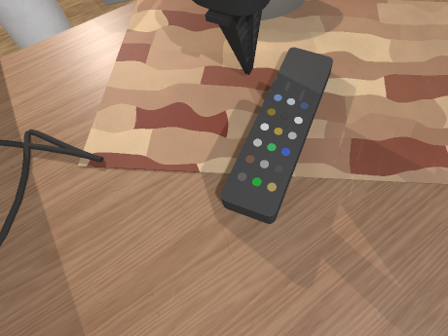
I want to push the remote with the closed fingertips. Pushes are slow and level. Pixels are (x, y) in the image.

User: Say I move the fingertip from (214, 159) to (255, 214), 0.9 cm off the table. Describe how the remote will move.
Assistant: It slides, and turns counterclockwise by about 15° (seen from above).
